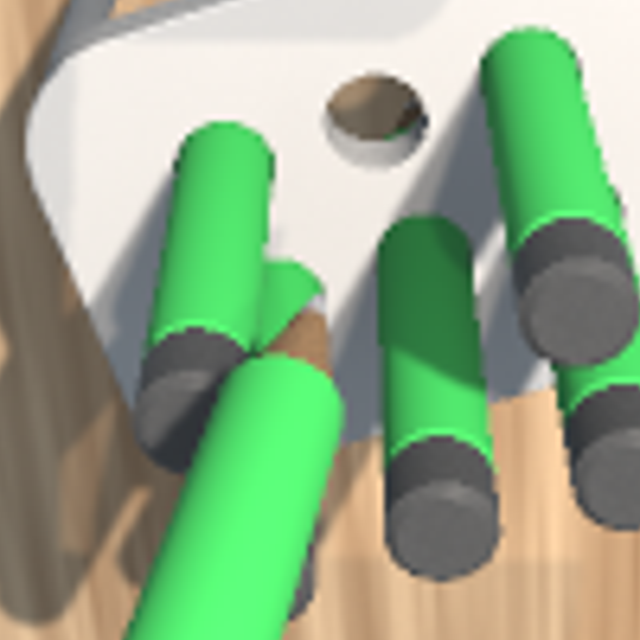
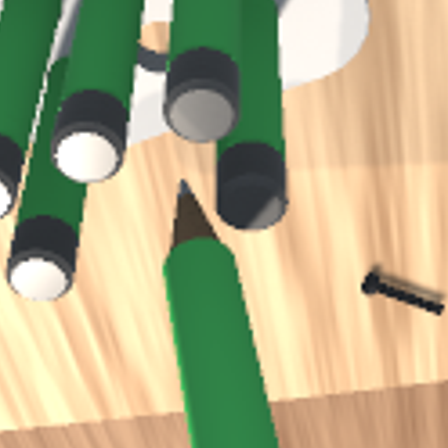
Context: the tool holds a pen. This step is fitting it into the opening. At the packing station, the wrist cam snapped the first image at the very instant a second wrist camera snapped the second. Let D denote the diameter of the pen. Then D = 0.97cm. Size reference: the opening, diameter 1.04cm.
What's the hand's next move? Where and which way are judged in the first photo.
Swing the pen's rear end 8 deg to the right, pivoting on its leading end. Move the pen 5 mm to the right. Then push it straight in.
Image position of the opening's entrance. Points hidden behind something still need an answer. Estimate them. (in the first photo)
(375, 122)
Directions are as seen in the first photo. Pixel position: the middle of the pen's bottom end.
(319, 298)
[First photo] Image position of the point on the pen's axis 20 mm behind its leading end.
(278, 418)
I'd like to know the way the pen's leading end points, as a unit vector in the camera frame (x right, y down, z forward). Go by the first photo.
[0.20, -0.49, 0.85]
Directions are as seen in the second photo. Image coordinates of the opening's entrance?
(160, 47)
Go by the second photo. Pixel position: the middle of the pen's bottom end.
(183, 182)
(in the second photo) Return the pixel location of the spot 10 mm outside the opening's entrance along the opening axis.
(157, 78)
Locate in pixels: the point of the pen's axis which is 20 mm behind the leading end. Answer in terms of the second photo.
(200, 271)
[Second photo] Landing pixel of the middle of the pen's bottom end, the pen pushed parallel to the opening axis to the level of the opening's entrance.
(191, 45)
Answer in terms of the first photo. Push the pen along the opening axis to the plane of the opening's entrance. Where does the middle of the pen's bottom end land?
(323, 122)
